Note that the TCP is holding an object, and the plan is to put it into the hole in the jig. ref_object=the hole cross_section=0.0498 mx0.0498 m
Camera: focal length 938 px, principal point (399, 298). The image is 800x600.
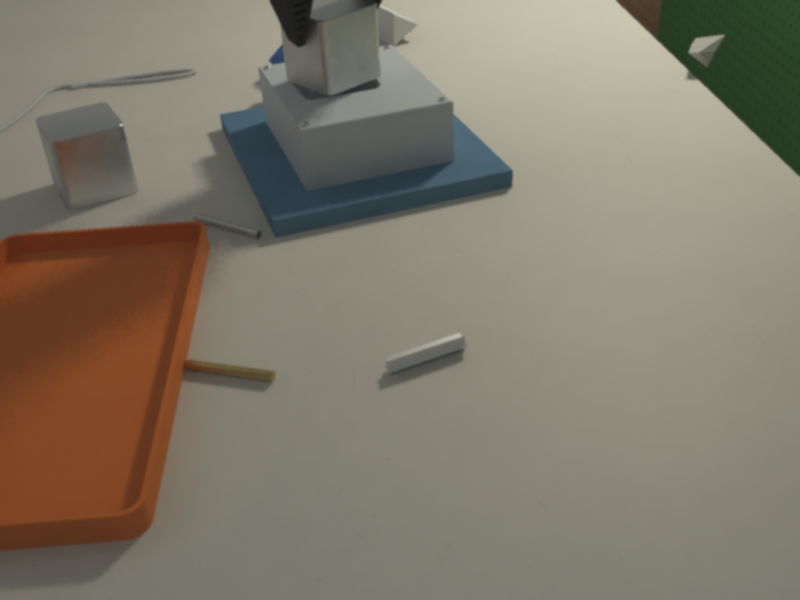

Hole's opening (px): (333, 80)
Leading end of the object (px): (333, 77)
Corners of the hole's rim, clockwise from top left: (289, 74), (358, 62), (380, 86), (307, 99)
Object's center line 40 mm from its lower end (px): (328, 18)
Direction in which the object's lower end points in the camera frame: [0.05, 0.83, 0.56]
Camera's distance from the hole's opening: 65.3 cm
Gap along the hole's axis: 2.3 mm
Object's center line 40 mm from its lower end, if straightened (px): (328, 18)
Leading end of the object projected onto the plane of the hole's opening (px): (334, 80)
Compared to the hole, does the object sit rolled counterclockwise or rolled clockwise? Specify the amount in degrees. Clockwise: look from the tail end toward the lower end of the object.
Counterclockwise, 24 deg
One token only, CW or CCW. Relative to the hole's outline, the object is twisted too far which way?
CCW
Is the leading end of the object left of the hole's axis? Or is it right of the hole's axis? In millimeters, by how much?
Right, 0.2 mm
